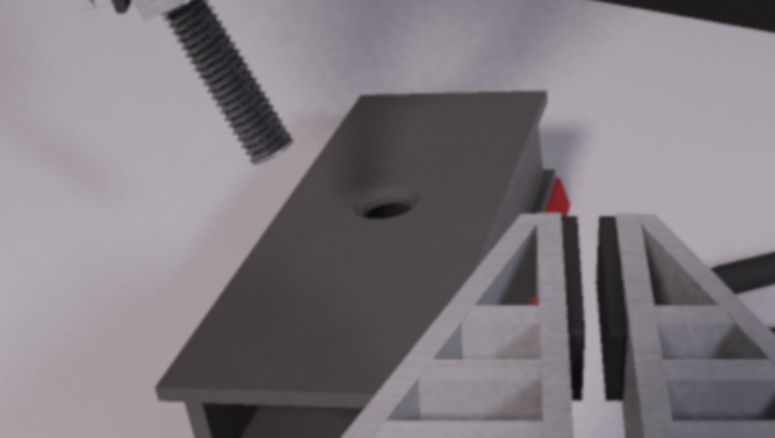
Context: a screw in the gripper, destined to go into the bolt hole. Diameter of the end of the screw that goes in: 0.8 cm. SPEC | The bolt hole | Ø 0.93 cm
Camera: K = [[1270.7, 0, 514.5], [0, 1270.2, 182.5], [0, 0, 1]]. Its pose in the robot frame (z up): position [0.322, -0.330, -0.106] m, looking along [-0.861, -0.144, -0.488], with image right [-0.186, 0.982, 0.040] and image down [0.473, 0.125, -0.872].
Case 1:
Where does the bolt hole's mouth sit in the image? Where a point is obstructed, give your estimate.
(385, 202)

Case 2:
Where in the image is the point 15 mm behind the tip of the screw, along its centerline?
(224, 71)

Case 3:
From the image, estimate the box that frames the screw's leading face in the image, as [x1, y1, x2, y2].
[252, 140, 294, 165]

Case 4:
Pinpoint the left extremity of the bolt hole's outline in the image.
(361, 207)

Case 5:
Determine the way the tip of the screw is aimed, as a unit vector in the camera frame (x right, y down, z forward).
[0.46, 0.84, 0.31]

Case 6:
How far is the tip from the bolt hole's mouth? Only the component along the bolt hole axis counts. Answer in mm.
25.7 mm

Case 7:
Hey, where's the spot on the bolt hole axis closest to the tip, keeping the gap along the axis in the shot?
(363, 77)

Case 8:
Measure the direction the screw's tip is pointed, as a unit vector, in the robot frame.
[0.05, 0.51, -0.86]

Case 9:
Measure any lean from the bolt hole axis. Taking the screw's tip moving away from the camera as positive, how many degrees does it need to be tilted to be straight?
11.6°

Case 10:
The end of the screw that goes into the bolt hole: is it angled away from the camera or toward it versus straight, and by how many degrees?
Toward the camera, 11.6°

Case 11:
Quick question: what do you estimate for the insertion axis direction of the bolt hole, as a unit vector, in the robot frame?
[0.00, 0.15, -0.99]

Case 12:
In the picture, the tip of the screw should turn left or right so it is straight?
left

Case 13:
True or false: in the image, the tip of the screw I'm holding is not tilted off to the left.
True

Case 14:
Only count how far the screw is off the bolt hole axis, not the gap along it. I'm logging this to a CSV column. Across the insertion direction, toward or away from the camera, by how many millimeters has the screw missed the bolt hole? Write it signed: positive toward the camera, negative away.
25.0

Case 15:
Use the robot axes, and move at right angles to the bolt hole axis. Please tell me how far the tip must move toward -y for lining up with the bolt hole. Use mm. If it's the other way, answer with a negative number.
-6.1

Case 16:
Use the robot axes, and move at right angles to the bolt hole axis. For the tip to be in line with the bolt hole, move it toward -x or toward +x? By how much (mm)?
29.7 mm -x

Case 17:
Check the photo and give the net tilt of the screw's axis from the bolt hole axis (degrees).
22.0
